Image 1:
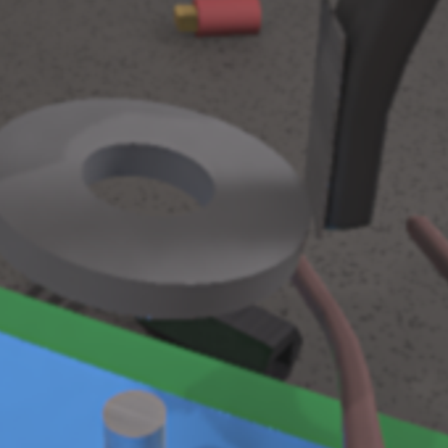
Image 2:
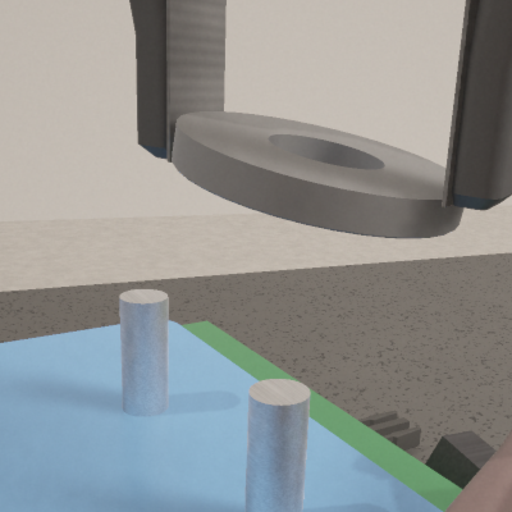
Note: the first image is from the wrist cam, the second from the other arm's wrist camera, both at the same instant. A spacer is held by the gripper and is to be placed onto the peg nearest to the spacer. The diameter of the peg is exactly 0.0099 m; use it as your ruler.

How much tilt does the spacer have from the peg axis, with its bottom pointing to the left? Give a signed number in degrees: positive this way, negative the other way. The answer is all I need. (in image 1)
9.2
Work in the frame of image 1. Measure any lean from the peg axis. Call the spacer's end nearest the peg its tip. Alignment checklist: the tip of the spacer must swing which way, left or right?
right
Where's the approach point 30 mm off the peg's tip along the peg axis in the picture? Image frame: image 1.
(130, 257)
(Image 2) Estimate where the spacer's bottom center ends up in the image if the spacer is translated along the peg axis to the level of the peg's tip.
(307, 379)
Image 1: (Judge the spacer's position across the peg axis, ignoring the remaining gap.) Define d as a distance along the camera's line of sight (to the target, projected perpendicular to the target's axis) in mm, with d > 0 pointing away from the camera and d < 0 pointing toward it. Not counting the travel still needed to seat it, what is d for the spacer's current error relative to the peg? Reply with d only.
6.5
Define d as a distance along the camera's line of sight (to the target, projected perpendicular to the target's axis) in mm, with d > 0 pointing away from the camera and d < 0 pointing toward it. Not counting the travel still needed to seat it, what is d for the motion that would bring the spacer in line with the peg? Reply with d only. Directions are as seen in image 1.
-6.5
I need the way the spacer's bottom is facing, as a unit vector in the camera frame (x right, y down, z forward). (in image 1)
[-0.16, 0.79, 0.59]
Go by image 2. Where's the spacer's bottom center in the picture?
(319, 186)
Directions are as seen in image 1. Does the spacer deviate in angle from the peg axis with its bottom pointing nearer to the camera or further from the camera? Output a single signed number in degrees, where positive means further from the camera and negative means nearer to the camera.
-0.3
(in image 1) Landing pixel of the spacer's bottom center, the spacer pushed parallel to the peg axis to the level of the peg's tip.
(144, 382)
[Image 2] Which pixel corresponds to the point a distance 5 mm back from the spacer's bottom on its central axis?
(326, 155)
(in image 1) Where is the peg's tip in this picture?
(134, 413)
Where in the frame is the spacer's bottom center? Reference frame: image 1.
(142, 212)
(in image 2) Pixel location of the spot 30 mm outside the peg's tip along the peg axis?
(288, 208)
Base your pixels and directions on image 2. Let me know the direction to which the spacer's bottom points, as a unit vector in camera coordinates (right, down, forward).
[-0.23, 0.90, 0.37]
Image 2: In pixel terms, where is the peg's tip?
(279, 391)
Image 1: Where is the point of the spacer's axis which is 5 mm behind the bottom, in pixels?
(147, 181)
